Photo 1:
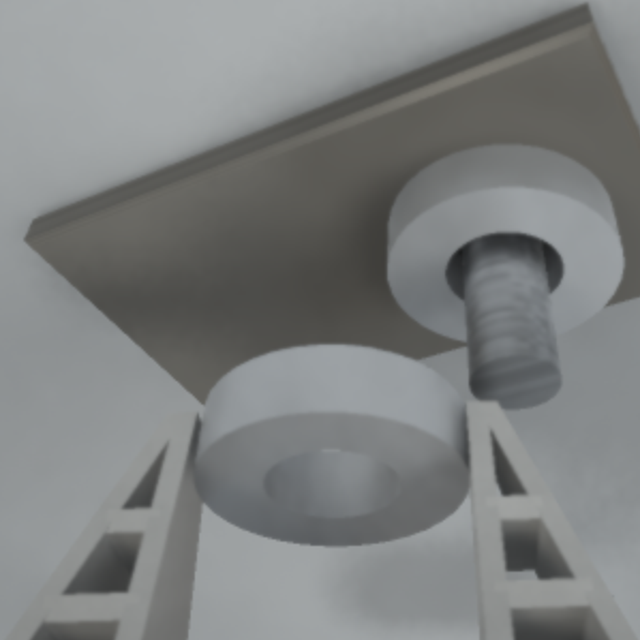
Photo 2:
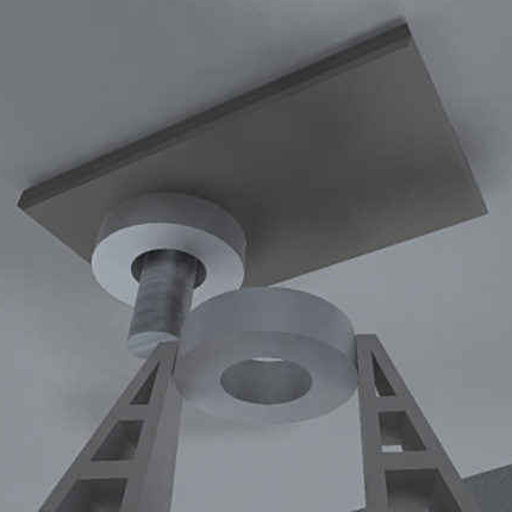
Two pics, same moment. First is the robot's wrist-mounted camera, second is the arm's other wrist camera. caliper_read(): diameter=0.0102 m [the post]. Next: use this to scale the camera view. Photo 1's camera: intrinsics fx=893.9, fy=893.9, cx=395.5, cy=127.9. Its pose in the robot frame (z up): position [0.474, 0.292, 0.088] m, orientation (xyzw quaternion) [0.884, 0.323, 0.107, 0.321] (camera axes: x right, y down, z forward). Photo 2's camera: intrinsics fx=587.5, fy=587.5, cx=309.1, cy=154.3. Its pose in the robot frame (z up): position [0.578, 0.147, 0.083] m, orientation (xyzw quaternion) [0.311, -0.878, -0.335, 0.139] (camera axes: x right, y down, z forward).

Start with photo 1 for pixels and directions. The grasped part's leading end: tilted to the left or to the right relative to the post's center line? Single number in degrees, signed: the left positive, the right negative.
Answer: +1
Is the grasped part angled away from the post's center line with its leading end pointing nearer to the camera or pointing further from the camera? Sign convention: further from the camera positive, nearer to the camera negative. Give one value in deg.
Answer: -2
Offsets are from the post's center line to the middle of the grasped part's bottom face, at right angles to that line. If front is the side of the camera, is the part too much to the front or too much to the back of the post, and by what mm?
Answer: Too much to the back, 4.2 mm.
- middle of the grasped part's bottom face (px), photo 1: (335, 418)
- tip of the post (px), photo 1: (515, 383)
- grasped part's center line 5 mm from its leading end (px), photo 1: (333, 460)
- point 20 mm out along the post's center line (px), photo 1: (533, 568)
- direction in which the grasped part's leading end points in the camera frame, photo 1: [-0.01, -0.66, 0.75]
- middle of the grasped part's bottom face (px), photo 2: (268, 338)
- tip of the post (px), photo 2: (156, 347)
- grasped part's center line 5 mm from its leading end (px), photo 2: (267, 365)
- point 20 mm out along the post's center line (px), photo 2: (135, 470)
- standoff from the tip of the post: 0.18 cm
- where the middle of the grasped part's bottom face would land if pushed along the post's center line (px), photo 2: (268, 329)
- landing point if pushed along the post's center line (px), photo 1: (336, 405)
